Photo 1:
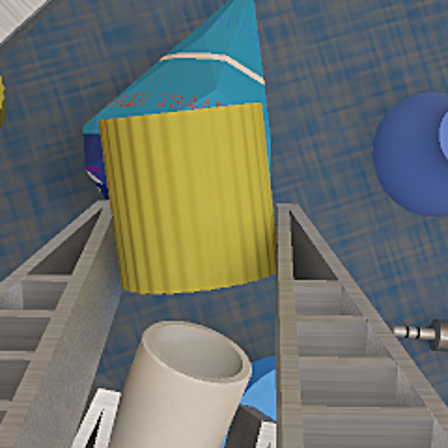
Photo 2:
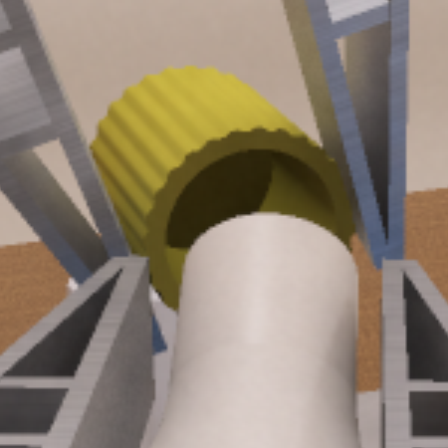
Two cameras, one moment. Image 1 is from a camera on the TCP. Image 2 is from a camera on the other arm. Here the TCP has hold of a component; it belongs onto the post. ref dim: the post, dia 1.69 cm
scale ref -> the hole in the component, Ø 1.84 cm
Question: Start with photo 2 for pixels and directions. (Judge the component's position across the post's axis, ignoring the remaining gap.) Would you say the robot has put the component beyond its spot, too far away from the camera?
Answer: Yes
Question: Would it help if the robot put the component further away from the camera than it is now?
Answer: No
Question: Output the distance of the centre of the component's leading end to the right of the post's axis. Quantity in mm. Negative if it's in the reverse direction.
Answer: -2.2
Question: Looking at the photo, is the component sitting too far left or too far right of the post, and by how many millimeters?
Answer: Too far left, 2.2 mm
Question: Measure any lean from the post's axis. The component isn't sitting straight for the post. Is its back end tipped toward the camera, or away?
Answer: Away
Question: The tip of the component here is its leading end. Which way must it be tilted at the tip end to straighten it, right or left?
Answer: left
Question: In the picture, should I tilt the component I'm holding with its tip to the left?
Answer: Yes
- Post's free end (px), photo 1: [198, 350]
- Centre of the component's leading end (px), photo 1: [200, 276]
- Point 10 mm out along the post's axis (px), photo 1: [220, 292]
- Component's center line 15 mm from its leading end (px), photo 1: [188, 173]
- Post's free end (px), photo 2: [271, 276]
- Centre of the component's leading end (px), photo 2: [252, 235]
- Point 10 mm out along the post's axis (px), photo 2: [276, 208]
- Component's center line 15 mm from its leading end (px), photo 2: [209, 187]
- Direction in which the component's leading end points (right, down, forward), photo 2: [0.41, 0.42, -0.81]
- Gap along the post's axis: 10.0 mm
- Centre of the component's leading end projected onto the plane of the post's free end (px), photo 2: [246, 303]
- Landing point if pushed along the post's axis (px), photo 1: [179, 334]
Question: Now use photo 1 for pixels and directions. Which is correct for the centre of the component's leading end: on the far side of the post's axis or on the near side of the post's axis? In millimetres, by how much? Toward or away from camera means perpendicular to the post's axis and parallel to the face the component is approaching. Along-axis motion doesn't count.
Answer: 2.7 mm to the far side
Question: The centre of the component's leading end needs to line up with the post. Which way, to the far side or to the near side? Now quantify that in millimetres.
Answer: 2.7 mm to the near side
